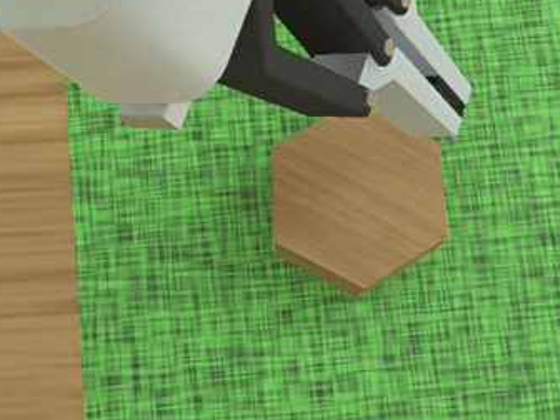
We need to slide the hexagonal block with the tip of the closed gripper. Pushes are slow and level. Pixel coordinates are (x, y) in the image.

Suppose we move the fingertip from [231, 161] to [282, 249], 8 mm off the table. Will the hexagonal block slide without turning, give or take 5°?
No.

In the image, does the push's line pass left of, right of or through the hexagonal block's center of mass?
Left of it

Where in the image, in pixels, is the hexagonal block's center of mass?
[355, 199]
